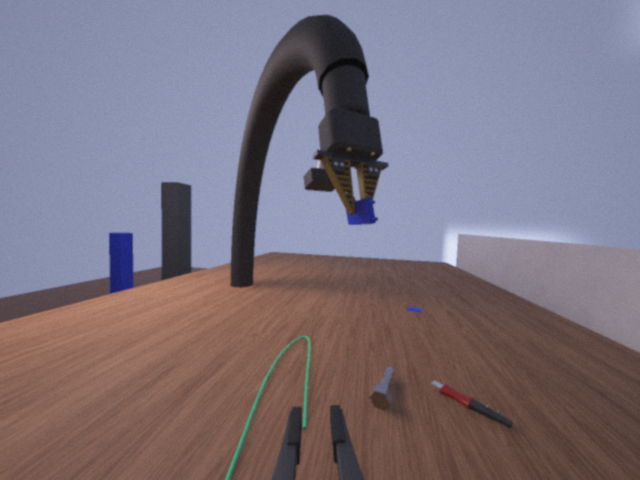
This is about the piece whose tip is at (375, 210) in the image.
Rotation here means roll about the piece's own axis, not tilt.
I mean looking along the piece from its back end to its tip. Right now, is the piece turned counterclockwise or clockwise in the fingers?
Clockwise
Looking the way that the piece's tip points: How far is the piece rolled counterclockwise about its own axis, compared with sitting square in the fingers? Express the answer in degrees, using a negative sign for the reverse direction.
-14
